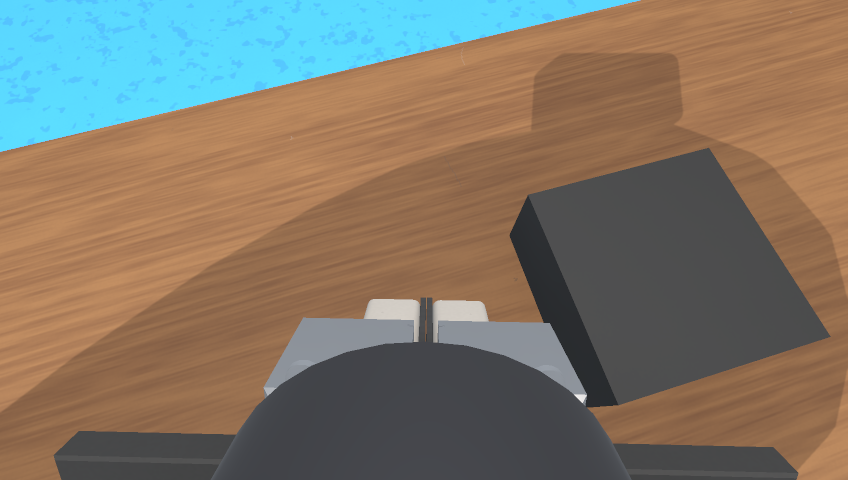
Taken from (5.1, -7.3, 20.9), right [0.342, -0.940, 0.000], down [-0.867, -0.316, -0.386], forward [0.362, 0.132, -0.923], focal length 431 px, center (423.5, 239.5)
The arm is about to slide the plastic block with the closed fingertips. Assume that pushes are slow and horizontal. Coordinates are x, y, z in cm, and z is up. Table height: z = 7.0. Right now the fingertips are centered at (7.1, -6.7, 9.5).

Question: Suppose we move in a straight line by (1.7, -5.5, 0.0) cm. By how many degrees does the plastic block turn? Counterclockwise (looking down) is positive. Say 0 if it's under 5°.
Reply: 37

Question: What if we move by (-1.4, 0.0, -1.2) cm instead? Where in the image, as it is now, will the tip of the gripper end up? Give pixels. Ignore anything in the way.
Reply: (408, 393)

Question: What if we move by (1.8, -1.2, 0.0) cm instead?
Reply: (489, 291)

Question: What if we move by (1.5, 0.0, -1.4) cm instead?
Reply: (442, 297)
